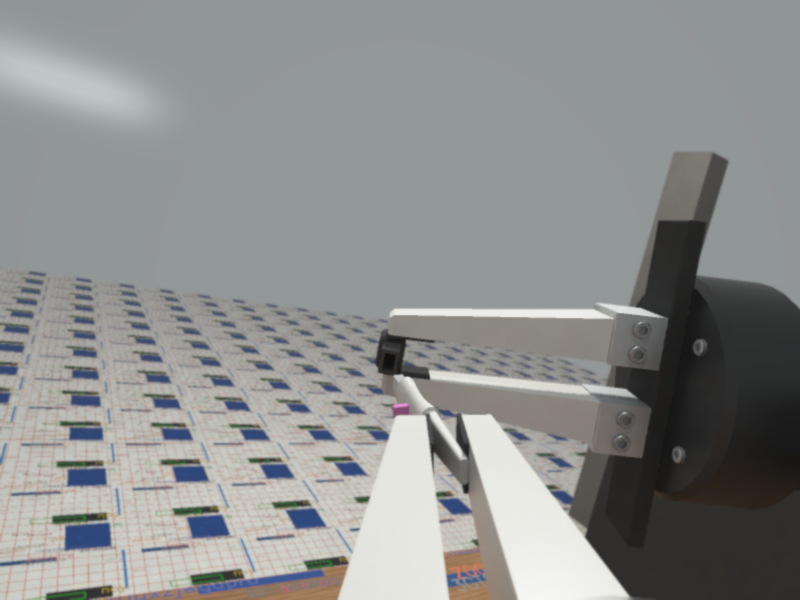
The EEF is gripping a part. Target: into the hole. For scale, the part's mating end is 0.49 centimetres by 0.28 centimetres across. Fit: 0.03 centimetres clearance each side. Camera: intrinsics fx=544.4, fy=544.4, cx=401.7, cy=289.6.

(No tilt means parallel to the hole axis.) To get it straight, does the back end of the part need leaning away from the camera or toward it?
Toward the camera
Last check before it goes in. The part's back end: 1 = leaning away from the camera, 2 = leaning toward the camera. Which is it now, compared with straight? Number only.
1
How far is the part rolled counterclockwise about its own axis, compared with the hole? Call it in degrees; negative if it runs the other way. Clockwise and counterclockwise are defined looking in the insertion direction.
+11
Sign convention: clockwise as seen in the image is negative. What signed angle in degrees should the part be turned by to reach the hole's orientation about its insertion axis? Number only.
-11
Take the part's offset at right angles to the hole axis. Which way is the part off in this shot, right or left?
It's off to the right.
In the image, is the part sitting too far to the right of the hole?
Yes
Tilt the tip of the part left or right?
Right
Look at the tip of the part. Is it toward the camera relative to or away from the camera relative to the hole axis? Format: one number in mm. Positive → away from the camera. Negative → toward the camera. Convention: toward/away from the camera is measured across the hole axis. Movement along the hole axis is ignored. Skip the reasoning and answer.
+3
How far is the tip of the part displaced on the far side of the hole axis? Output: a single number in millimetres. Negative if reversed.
+3
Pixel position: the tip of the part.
(397, 382)
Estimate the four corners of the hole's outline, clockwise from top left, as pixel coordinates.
(384, 352), (396, 354), (392, 372), (381, 370)
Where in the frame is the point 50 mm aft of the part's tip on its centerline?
(462, 469)
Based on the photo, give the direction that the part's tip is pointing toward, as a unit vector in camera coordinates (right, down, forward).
[-0.27, -0.19, 0.94]
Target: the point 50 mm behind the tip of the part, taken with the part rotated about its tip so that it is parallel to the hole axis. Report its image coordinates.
(390, 457)
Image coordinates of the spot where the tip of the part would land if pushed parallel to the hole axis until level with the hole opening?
(398, 372)
